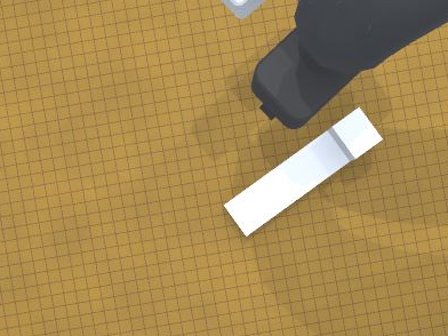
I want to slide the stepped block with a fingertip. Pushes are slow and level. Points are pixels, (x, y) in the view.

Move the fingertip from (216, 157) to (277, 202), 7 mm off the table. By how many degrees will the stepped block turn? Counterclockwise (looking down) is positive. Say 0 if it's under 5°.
24
